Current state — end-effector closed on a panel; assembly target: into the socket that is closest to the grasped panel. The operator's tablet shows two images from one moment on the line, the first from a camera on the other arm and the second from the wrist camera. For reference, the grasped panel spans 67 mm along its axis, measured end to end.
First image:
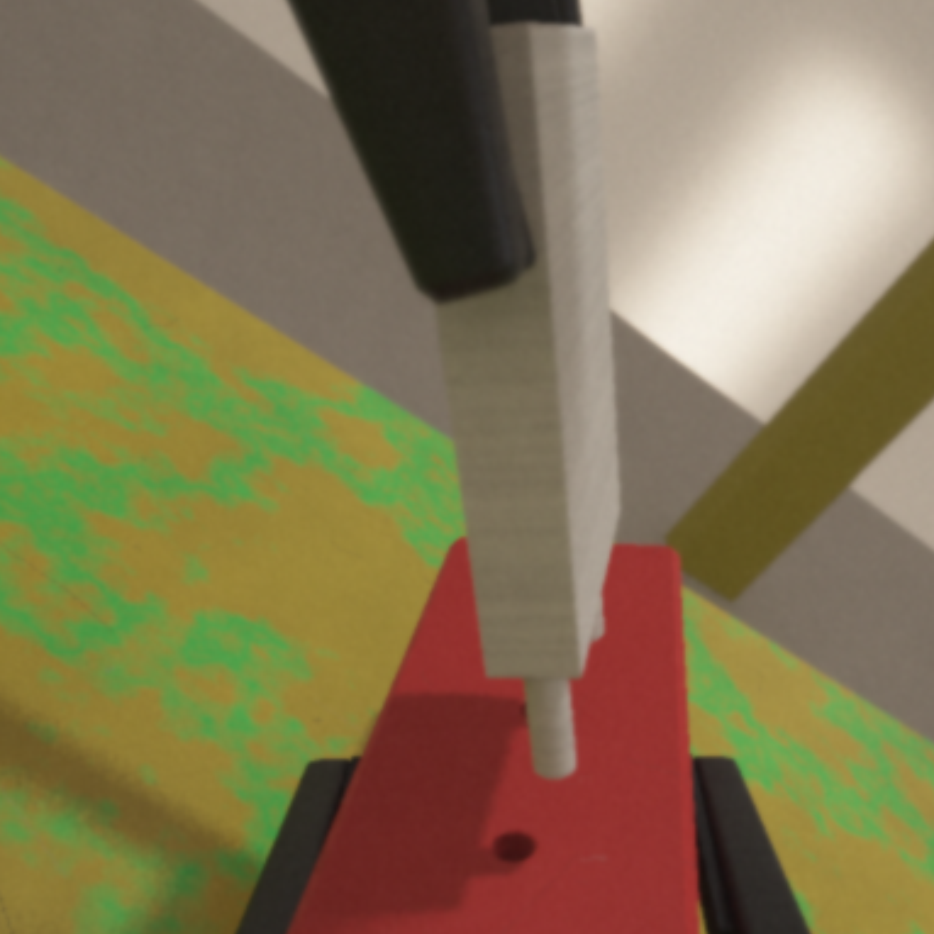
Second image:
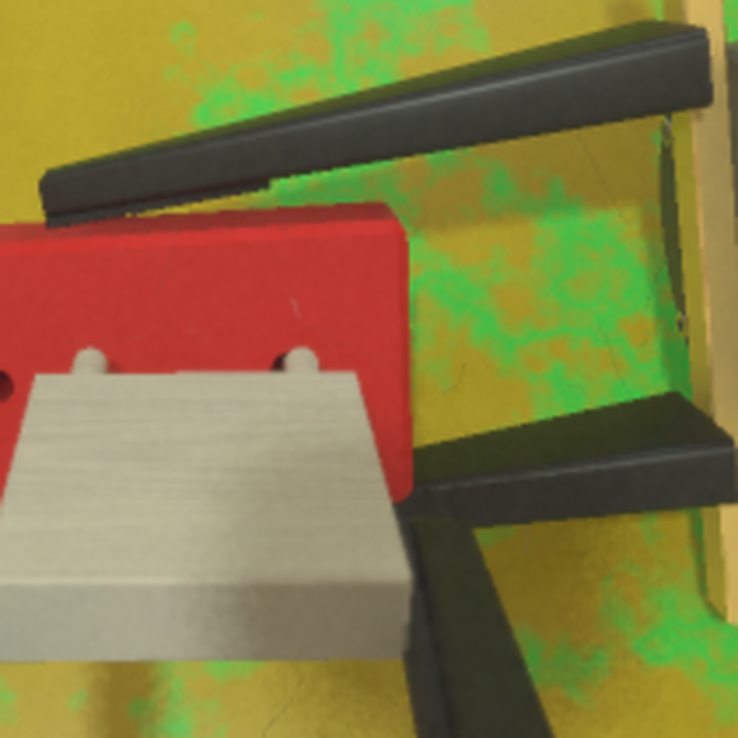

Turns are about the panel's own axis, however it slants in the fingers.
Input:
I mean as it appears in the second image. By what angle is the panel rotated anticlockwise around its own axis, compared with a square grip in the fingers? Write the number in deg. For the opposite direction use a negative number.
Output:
0
